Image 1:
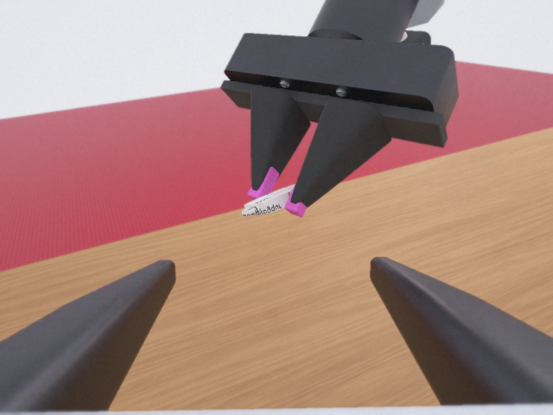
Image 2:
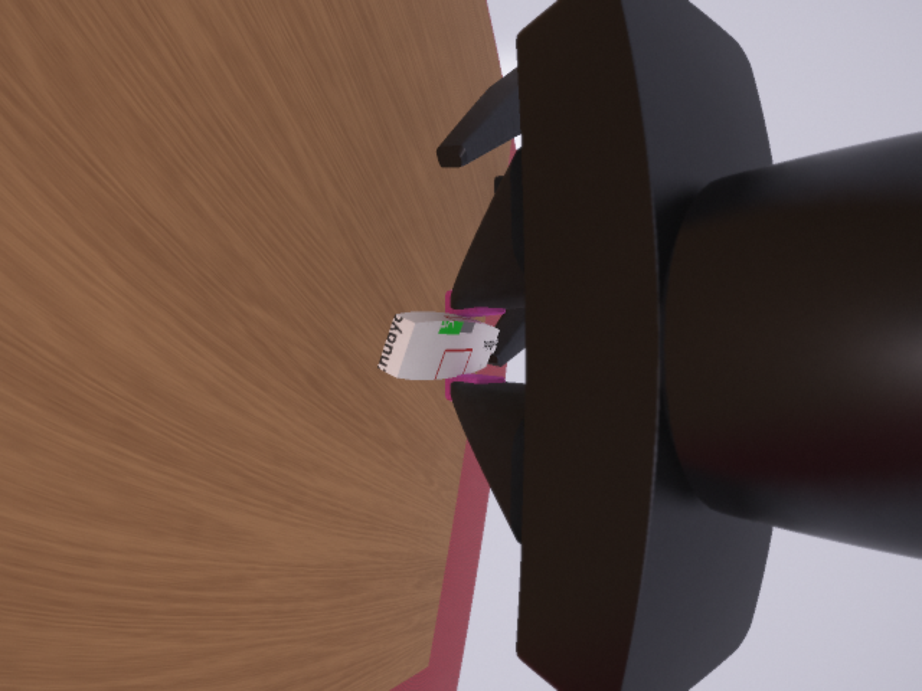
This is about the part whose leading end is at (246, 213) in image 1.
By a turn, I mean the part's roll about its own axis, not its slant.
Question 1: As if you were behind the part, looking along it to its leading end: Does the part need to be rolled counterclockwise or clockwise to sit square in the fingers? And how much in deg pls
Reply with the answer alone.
22 degrees counterclockwise
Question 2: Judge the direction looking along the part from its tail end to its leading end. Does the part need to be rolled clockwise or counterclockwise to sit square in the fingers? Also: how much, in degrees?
22 degrees counterclockwise
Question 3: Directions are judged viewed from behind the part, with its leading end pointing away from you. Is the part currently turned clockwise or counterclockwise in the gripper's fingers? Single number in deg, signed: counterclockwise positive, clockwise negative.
-22
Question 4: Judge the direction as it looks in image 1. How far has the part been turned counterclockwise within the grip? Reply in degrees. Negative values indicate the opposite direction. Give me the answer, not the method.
22
